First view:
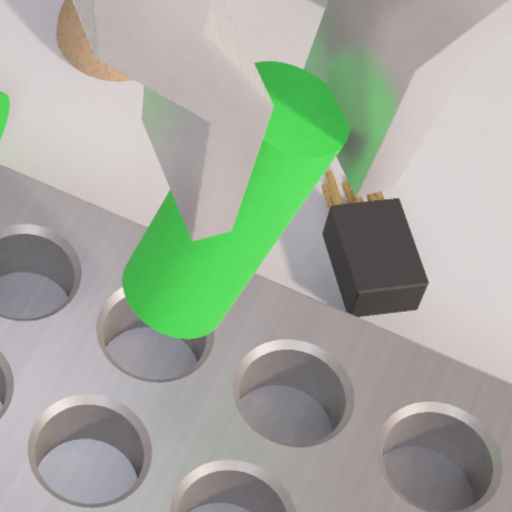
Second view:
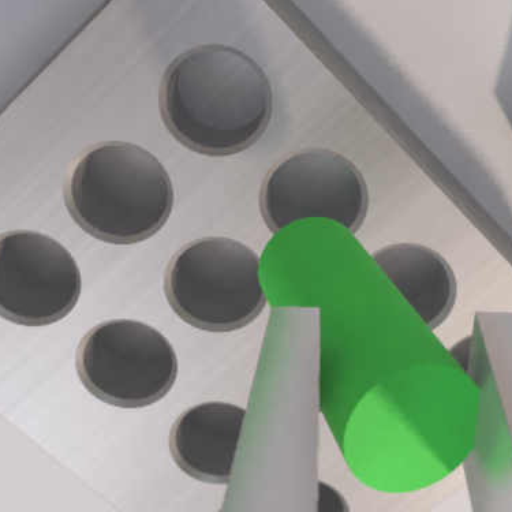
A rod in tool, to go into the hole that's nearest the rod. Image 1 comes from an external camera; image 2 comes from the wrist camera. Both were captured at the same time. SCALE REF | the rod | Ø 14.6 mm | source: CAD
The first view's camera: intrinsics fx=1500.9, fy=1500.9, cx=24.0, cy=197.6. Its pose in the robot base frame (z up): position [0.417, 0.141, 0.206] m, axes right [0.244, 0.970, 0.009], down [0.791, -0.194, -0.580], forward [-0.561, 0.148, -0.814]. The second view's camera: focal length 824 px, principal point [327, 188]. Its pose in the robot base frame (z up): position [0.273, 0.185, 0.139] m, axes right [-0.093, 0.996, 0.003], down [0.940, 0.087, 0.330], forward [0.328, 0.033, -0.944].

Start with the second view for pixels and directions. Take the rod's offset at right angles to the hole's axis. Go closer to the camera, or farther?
Closer.
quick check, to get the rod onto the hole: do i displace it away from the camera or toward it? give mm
toward the camera, 3.7 mm
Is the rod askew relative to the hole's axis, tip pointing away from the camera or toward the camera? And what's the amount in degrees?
toward, 0.8°
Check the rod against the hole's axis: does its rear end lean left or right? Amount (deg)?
right, 16.8°
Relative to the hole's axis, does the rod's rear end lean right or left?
right
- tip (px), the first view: [173, 292]
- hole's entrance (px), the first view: [155, 330]
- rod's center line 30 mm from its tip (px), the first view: [265, 148]
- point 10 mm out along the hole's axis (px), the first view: [161, 293]
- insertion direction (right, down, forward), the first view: [-0.01, 0.58, 0.81]
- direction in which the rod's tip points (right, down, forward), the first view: [-0.29, 0.61, 0.74]
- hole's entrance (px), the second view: [313, 200]
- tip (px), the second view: [310, 266]
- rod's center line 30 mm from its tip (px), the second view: [388, 388]
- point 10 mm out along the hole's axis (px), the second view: [312, 224]
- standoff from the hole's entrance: 16.0 mm
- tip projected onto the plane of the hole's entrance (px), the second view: [312, 223]
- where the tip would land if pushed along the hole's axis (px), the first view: [163, 352]
